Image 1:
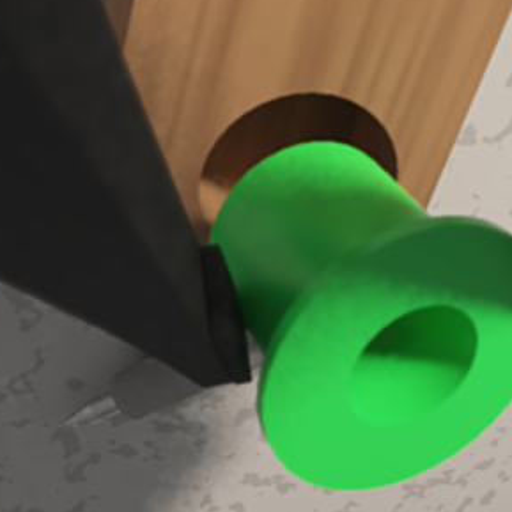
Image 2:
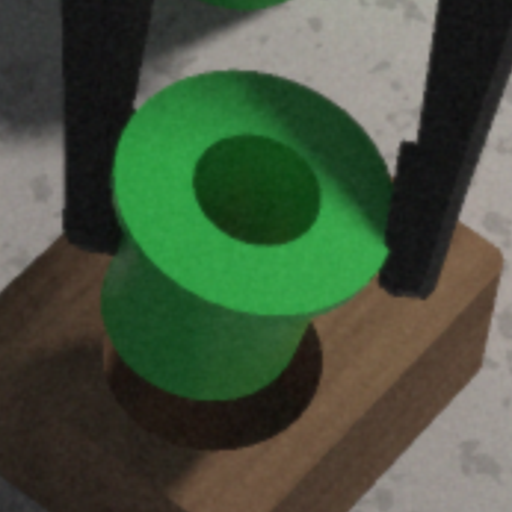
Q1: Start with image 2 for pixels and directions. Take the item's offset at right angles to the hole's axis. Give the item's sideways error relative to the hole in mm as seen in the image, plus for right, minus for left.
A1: -2.4 mm
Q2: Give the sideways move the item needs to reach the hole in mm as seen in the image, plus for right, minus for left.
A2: +2.4 mm
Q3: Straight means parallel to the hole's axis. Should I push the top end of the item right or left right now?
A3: Left
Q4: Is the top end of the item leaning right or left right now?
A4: Right
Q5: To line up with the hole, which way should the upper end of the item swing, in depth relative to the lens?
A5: Away from the lens
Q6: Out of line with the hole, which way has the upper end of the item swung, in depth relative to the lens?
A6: Toward the lens
